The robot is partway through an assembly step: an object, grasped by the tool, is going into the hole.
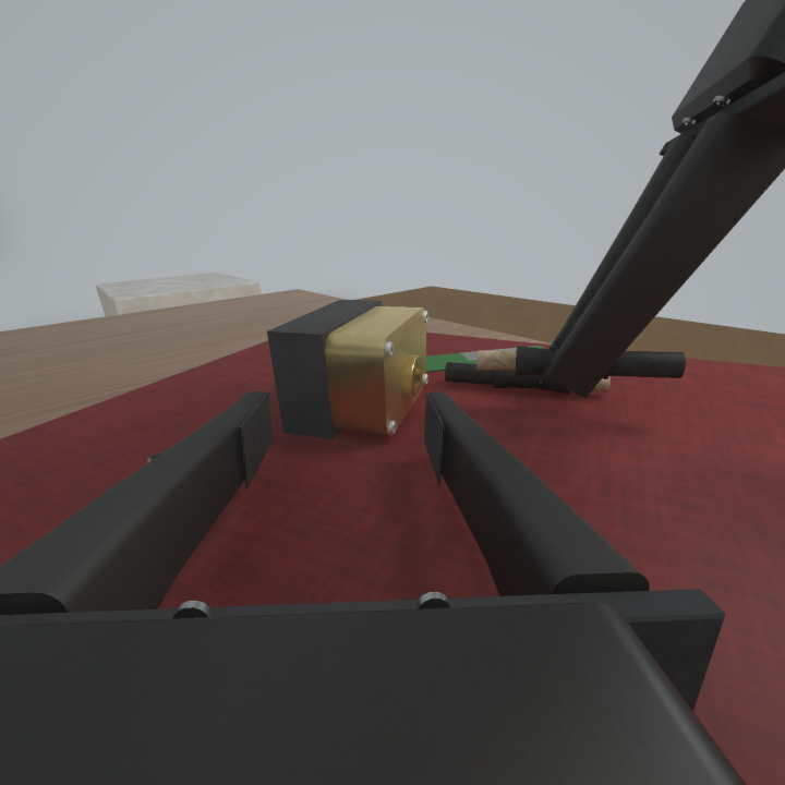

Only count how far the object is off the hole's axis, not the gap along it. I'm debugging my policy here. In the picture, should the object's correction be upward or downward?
Downward

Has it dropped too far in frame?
No

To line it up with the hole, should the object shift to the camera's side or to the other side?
the camera's side

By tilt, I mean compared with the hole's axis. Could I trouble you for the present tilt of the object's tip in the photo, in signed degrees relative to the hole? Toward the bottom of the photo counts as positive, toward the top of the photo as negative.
+3°
